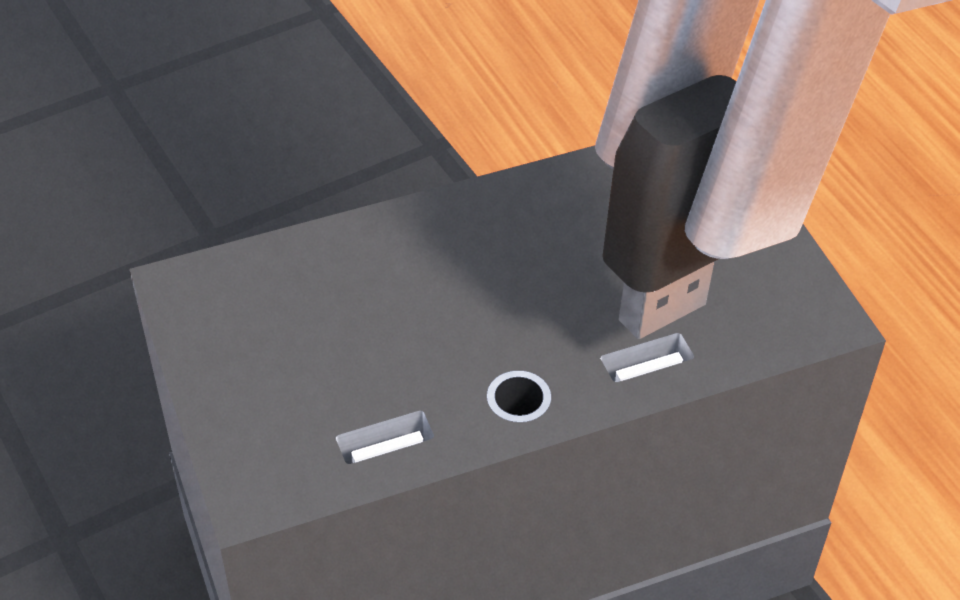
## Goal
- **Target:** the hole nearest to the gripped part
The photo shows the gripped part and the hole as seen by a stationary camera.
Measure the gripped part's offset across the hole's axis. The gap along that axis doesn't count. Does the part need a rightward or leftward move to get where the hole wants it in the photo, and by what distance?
Leftward, 1.1 mm
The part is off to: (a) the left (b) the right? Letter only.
b
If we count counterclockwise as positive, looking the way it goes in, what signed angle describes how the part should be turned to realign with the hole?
-13.6°
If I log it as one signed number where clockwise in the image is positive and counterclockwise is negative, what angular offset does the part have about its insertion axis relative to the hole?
-13.6°
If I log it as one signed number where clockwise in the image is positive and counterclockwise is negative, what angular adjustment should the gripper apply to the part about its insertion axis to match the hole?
13.6°
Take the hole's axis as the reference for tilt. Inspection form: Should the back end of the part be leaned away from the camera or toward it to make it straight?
The back end should be leaned 2.6° toward the camera.
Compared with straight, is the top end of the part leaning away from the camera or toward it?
Away
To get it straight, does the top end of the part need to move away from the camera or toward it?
Toward
